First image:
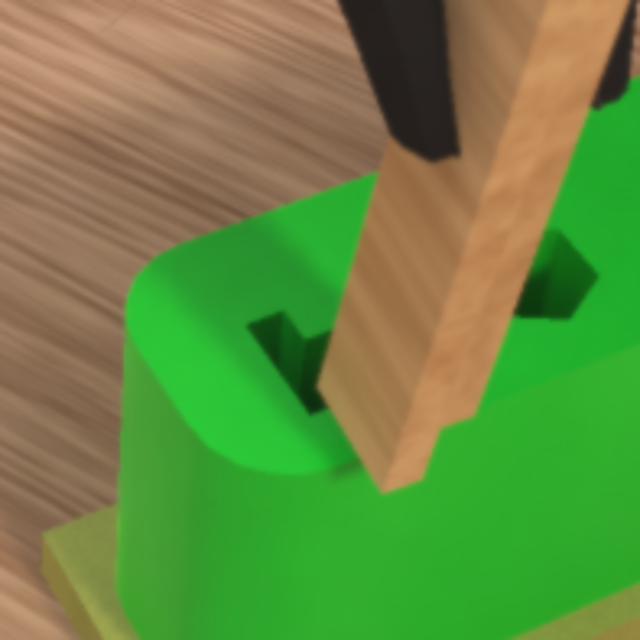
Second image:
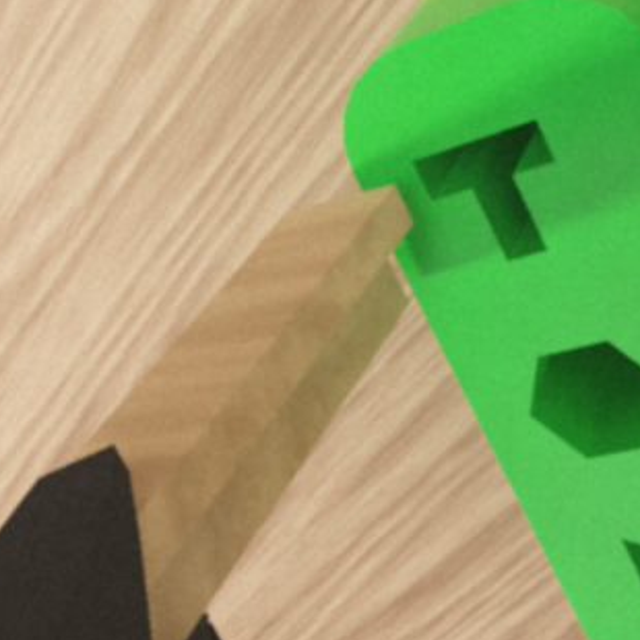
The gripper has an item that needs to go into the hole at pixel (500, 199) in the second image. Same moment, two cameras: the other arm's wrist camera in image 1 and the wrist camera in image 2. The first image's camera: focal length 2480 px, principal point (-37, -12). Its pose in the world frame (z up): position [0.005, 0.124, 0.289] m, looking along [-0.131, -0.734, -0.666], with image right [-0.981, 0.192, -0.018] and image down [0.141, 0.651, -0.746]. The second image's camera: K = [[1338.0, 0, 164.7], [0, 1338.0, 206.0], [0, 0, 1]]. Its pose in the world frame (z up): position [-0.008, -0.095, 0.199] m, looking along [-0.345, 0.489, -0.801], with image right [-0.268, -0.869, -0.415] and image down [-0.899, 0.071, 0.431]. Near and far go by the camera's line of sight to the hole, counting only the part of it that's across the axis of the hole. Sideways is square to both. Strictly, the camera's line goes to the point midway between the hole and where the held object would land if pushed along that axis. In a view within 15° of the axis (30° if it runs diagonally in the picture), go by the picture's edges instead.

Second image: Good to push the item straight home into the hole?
No. Tilt the item's rear end 3° to the right and 6° toward the viewer, pivoting on its tip. Shift the item 10.0 mm to the right and 12.0 mm toward the viewer. Then push it straight in.
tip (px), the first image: (406, 420)
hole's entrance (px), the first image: (332, 347)
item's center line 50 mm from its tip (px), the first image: (502, 136)
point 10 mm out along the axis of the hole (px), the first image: (339, 291)
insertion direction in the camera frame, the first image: [0.02, 0.75, 0.67]
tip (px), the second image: (367, 251)
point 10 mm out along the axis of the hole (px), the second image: (480, 239)
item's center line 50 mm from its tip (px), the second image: (152, 538)
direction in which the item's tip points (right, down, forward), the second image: [0.49, -0.48, 0.72]
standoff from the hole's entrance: 4.3 mm
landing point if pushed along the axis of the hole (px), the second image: (378, 234)
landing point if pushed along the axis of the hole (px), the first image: (402, 445)
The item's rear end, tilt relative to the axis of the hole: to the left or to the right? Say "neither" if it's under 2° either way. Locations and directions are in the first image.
right
